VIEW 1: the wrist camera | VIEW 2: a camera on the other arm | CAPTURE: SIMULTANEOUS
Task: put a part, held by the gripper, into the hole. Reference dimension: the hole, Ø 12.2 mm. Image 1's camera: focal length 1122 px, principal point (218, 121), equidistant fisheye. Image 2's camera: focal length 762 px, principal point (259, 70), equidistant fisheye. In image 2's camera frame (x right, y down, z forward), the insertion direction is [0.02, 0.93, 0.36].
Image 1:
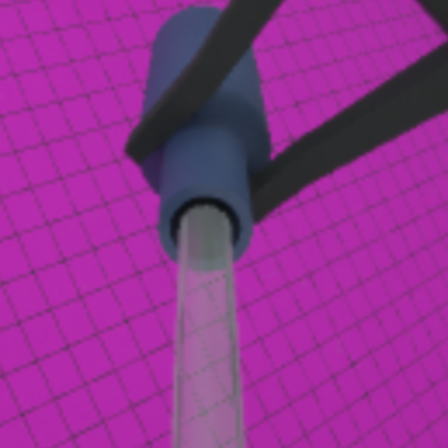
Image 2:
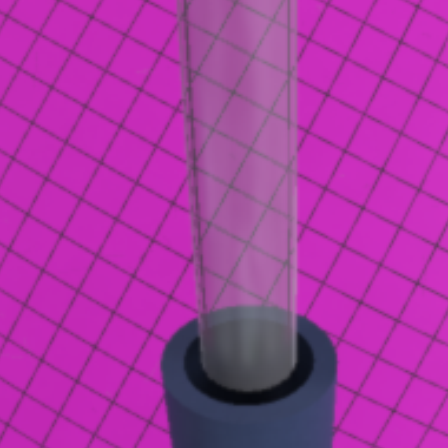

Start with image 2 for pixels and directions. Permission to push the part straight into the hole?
Yes. It's lined up and straight, so slide it straight in.
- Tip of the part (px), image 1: (205, 229)
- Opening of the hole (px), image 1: (205, 228)
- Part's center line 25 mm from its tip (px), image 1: (206, 295)
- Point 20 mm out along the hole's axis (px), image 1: (205, 280)
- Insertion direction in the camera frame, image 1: [-0.02, -0.31, 0.95]
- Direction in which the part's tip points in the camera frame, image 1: [-0.02, -0.31, 0.95]
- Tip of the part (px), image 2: (248, 358)
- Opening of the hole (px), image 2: (248, 359)
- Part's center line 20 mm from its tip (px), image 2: (242, 172)
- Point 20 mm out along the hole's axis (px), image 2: (242, 174)
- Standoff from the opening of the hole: 0.1 mm
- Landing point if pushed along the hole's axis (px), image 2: (248, 359)
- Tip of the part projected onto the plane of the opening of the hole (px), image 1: (205, 228)
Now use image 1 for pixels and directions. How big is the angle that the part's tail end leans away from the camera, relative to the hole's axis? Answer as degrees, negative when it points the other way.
0.0
